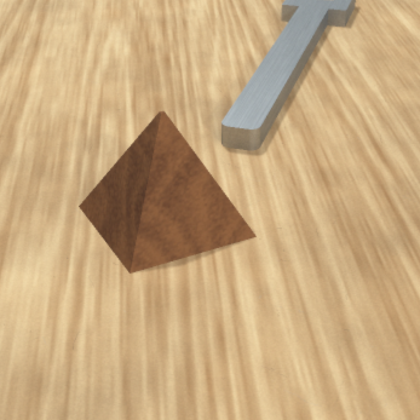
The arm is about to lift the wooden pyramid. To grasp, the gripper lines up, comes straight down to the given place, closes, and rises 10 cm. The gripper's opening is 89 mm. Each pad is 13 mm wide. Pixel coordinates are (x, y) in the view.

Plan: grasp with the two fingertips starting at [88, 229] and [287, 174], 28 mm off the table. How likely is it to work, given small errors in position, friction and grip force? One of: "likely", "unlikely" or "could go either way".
unlikely
